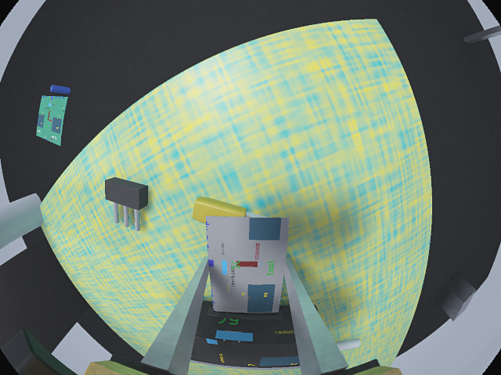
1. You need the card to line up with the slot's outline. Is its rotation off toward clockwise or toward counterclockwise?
It's off toward counterclockwise.
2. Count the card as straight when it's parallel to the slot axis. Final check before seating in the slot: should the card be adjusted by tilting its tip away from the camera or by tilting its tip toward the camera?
It should be adjusted by tilting its tip 5° away from the camera.
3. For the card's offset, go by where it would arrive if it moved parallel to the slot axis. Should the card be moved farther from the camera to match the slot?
Yes
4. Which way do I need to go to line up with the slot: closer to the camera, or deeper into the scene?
Deeper into the scene.
